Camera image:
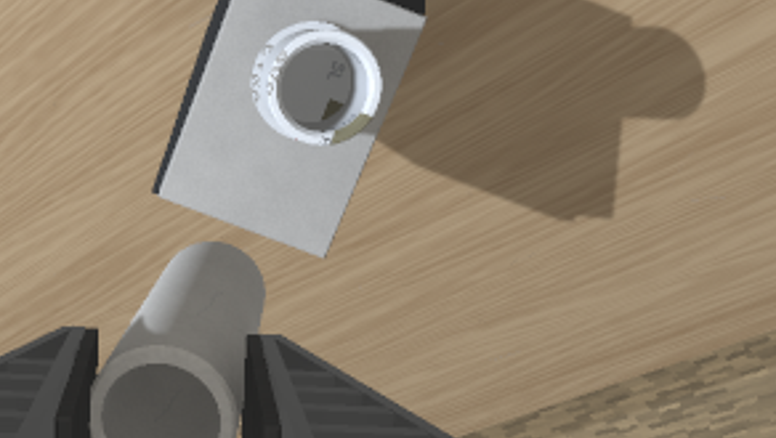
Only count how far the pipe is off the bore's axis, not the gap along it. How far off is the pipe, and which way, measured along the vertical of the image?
31.3 mm toward the bottom
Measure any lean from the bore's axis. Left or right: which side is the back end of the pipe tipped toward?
Left
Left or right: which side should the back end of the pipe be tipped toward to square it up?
Right
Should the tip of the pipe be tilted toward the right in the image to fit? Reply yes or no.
no
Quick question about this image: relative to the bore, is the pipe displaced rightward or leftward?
It's displaced leftward.
